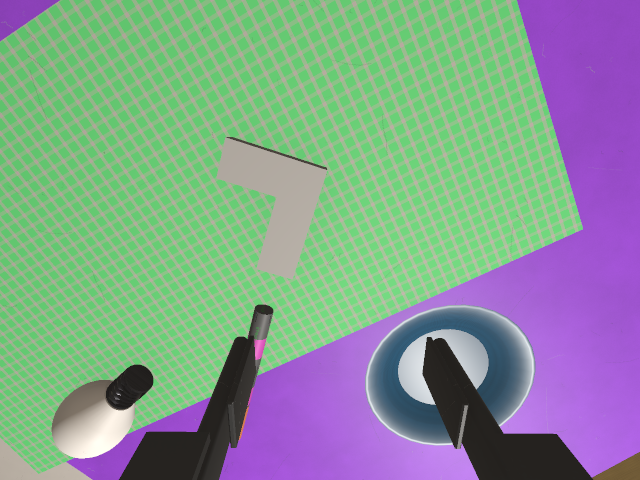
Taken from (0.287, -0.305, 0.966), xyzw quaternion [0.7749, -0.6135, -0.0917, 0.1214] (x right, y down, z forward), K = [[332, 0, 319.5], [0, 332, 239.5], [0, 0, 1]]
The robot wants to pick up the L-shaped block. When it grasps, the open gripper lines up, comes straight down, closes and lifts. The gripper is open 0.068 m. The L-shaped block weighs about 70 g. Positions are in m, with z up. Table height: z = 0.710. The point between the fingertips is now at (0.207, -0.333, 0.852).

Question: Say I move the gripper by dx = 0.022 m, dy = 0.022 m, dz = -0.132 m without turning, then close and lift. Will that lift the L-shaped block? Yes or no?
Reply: Yes

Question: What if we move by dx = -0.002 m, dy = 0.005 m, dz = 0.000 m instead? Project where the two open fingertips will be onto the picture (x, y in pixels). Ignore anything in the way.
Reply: (242, 355) and (411, 356)

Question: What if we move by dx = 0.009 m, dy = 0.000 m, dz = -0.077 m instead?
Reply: (280, 262) and (390, 264)

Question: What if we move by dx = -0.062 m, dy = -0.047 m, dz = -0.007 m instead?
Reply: (331, 469) and (469, 469)
